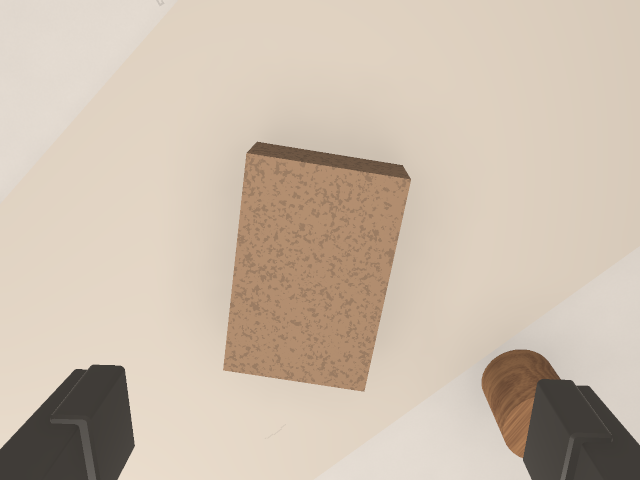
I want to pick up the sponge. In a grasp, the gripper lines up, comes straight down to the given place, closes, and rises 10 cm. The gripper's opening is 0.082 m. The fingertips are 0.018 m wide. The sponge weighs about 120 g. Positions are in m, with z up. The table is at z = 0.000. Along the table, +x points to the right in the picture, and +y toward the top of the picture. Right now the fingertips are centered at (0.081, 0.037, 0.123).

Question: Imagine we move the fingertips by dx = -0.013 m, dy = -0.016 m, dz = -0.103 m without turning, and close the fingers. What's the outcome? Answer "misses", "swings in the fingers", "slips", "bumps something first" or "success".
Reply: success
